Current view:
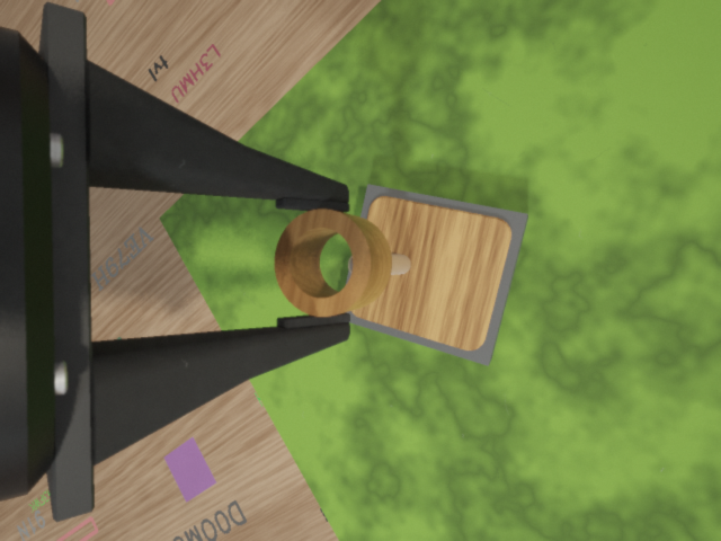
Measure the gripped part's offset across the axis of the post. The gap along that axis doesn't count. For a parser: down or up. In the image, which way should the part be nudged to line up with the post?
down
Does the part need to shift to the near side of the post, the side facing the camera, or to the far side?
far
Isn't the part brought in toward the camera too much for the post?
Yes
